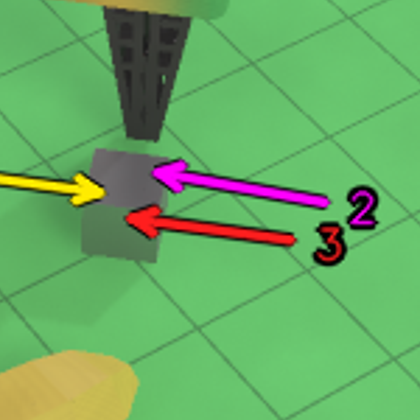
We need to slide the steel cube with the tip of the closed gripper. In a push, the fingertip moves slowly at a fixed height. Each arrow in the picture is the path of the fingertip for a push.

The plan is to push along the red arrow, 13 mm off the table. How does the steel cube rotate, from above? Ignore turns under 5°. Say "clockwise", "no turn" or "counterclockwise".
clockwise
